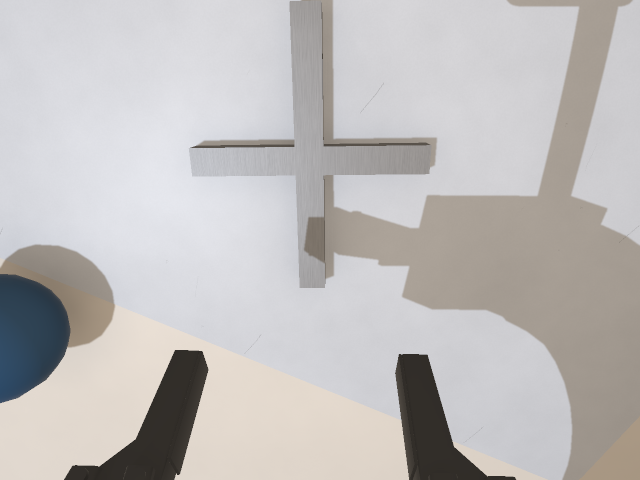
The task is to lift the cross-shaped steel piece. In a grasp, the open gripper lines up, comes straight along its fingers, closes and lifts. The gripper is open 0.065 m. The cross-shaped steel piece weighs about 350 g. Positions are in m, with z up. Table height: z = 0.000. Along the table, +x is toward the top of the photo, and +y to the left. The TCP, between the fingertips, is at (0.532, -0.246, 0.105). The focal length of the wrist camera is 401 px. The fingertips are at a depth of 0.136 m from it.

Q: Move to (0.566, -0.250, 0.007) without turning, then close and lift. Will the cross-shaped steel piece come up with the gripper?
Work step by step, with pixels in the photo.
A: Open fingertips: (261, 197) and (381, 198)
Their height above the table: 0.007 m
Way in: clear.
The fingers overlap it by 0.007 m from their tips.
Width at the pads: 0.015 m
Once gripped, the pads press on it head-on.
Weight: about 350 g
Center of mass: (309, 159)
The pads can hold that.
Answer: Yes.

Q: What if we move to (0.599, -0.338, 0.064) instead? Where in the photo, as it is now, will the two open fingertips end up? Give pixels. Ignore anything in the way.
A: (463, 149) and (639, 149)

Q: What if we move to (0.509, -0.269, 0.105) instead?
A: (275, 415) and (457, 419)

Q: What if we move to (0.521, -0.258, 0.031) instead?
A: (273, 292) and (397, 293)

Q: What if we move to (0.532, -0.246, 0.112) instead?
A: (199, 373) and (400, 377)

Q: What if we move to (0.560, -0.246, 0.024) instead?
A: (248, 215) and (376, 216)

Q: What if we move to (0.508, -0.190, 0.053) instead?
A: (128, 334) and (261, 336)

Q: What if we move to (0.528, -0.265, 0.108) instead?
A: (261, 378) and (456, 381)
